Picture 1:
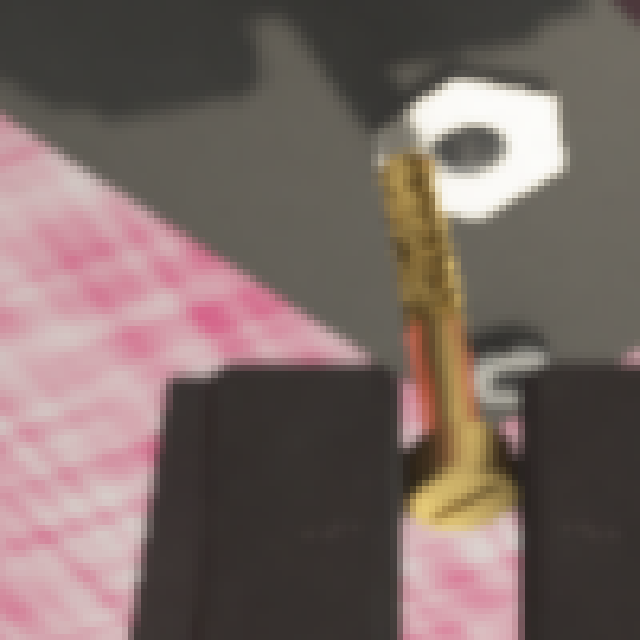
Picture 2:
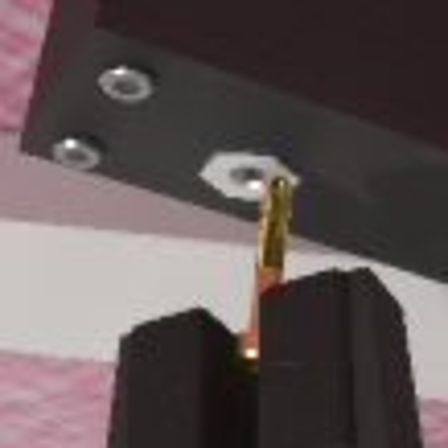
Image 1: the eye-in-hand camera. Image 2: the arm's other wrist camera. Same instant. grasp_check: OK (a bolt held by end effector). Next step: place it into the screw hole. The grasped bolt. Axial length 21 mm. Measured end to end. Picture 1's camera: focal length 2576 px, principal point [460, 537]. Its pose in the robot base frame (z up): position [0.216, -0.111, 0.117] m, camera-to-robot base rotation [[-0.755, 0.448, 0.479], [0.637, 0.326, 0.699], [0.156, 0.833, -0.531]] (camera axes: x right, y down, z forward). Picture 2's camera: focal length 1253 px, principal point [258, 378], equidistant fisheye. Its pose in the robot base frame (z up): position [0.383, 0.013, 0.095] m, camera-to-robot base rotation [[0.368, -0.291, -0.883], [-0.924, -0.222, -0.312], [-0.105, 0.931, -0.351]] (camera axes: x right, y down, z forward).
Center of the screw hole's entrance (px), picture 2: [249, 177]
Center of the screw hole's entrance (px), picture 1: [468, 151]
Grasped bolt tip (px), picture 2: [278, 183]
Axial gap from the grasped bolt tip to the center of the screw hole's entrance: 1.1 mm
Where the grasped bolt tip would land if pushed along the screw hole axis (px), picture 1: [404, 152]
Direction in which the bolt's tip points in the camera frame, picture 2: [0.10, -0.93, 0.36]
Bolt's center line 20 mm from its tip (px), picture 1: [462, 486]
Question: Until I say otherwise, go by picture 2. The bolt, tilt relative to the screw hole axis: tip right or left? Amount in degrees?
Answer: Left, 1 degree
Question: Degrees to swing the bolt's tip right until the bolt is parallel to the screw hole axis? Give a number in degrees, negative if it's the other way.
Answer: 1
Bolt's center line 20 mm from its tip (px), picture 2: [260, 357]
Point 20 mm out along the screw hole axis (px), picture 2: [227, 349]
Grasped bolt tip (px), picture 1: [407, 168]
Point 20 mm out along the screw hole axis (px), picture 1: [533, 462]
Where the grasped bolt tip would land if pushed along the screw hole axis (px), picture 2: [279, 174]
